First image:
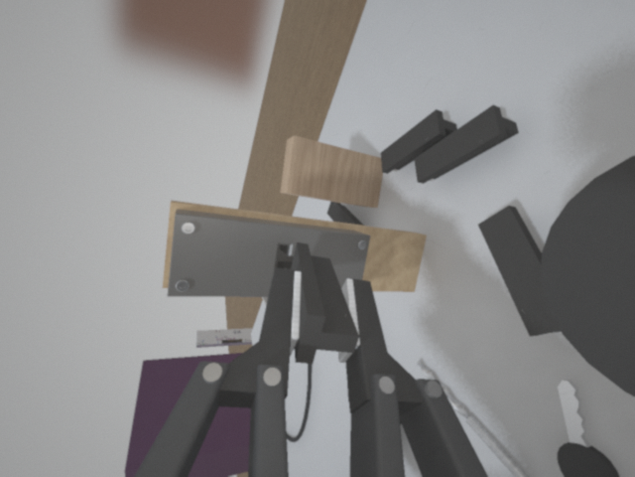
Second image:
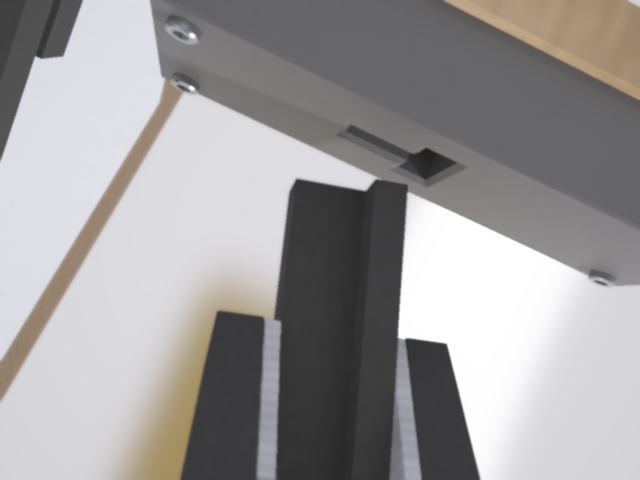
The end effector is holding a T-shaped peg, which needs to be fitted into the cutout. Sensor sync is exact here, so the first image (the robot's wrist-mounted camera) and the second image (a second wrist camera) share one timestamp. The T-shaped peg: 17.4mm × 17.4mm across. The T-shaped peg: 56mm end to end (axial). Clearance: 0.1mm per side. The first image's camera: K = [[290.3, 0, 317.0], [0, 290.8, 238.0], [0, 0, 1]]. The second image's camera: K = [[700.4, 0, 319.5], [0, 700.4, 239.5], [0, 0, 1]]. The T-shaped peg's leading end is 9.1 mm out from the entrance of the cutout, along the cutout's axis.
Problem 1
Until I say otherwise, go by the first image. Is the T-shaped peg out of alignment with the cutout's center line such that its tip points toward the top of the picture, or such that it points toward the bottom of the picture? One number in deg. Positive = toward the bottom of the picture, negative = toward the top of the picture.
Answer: -9

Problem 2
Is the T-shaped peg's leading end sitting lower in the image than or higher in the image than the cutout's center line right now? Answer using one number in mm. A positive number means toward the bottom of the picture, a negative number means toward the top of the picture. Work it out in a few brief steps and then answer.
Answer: Tip at [310, 261], cutout at [293, 263]
Gap along the axis ≈ 9.1 mm
Pushed straight in, it lands at [304, 257]
Its miss has a component of 5.2 px toward the top of the picture
Scale that way ≈ 1.92 px/mm
Offset = 5.2 / 1.92 = 2.7 mm
=> -2.7

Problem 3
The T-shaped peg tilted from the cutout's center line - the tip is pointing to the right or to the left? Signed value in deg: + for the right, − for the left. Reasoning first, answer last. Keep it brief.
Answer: Tip at [310, 261]
50 mm back along its center line: [326, 329]
If it were straight, that would be at [370, 301]
The difference has a component of 40.1 px to the left
At about 2.78 px/mm, that's 40.1 / 2.78 = 14.4 mm
Its tail end leans asin(14.4 / 50) = 17° that way, so its tip points to the right
=> 17

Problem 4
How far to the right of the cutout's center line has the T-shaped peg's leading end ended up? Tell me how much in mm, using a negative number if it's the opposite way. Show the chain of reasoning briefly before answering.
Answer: Tip at [310, 261], cutout at [293, 263]
Gap along the axis ≈ 9.1 mm
Pushed straight in, it lands at [304, 257]
Its miss has a component of 10.3 px to the right
Scale that way ≈ 1.88 px/mm
Offset = 10.3 / 1.88 = 5.5 mm
=> 5.5
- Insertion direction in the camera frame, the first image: [-0.41, -0.19, 0.89]
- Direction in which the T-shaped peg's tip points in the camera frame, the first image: [-0.12, -0.36, 0.93]
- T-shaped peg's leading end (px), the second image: [342, 194]
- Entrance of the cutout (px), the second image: [394, 154]
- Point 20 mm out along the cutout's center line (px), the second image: [348, 263]
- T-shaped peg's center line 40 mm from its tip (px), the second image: [319, 437]
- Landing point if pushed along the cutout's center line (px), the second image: [362, 146]

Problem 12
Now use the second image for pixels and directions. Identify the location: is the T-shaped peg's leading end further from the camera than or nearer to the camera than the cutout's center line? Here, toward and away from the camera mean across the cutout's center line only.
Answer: Further

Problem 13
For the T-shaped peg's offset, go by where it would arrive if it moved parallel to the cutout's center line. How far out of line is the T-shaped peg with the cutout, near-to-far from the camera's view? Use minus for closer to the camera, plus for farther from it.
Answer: +2.8 mm

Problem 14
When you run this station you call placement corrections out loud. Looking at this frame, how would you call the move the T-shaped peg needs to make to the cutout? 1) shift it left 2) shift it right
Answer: 2

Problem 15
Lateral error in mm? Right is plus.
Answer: -5.4 mm
